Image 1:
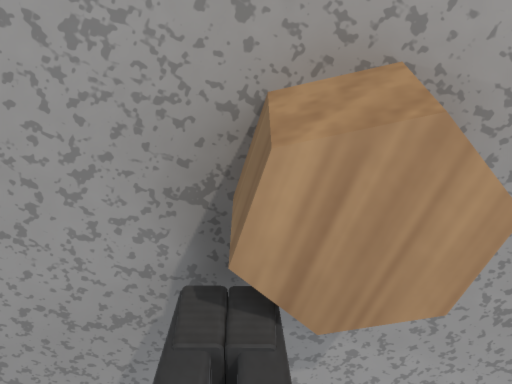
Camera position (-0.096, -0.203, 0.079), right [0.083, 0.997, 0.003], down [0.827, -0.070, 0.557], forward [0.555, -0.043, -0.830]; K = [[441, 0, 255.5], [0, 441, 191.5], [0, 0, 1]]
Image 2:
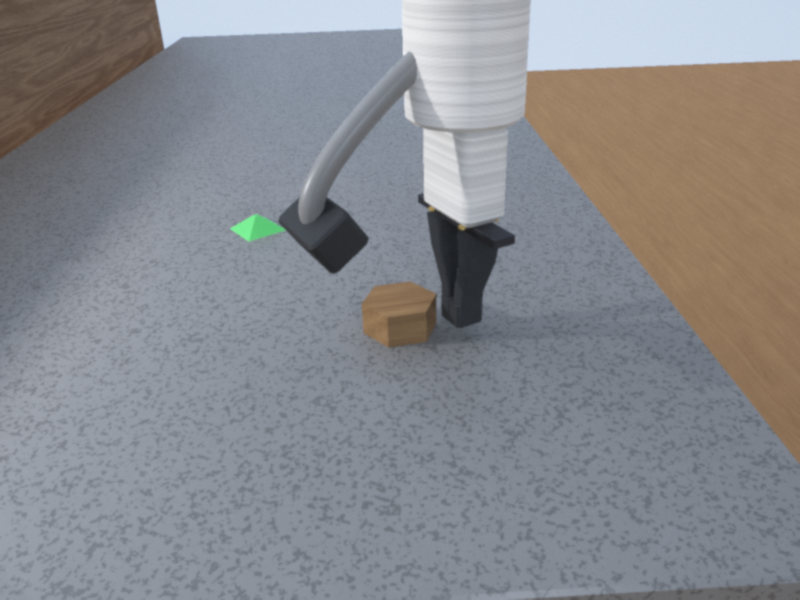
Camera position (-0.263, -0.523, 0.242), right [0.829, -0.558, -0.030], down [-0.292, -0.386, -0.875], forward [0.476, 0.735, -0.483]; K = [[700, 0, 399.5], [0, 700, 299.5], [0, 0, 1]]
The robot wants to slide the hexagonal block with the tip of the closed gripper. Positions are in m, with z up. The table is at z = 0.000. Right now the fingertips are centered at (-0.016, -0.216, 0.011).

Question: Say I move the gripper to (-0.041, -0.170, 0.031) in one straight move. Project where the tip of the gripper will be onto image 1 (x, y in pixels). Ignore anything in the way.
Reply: (491, 297)

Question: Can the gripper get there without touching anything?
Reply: No

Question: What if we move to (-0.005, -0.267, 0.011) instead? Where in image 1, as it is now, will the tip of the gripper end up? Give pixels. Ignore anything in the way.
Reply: (32, 357)

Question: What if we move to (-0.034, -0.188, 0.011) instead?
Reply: (351, 251)

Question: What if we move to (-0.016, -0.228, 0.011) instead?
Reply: (174, 318)

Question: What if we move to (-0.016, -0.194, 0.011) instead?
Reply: (322, 309)
